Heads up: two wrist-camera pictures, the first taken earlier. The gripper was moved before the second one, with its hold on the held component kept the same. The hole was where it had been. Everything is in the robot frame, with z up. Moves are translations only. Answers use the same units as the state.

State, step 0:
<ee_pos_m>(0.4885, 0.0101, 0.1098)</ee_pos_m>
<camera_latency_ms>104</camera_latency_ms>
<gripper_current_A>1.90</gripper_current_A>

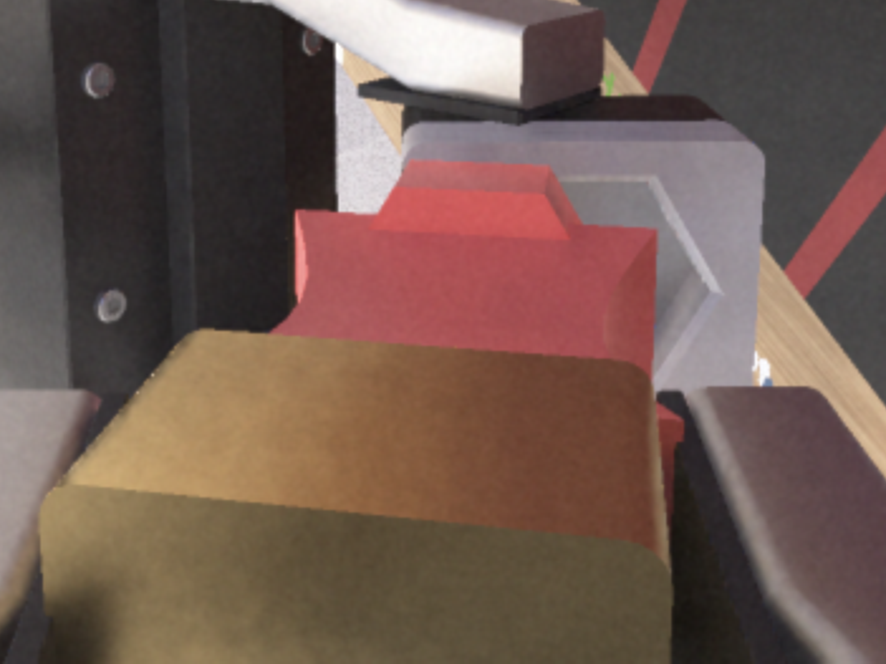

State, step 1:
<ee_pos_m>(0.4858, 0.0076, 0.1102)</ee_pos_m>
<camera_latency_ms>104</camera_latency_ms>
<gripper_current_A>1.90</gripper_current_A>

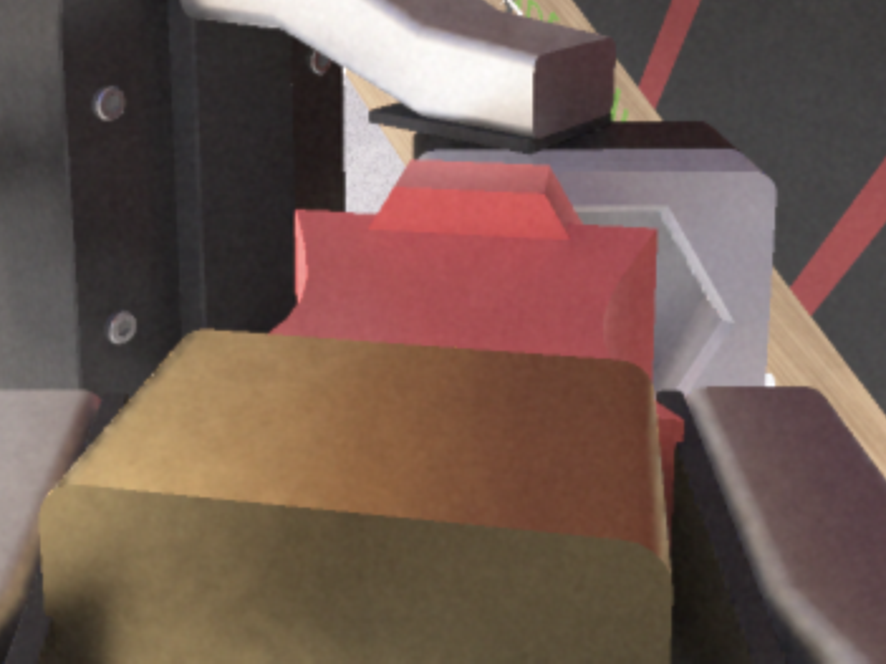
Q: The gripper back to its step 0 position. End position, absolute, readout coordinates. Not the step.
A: (0.4885, 0.0101, 0.1098)

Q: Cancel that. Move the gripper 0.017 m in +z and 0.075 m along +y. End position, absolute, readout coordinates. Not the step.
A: (0.4858, 0.0826, 0.1272)
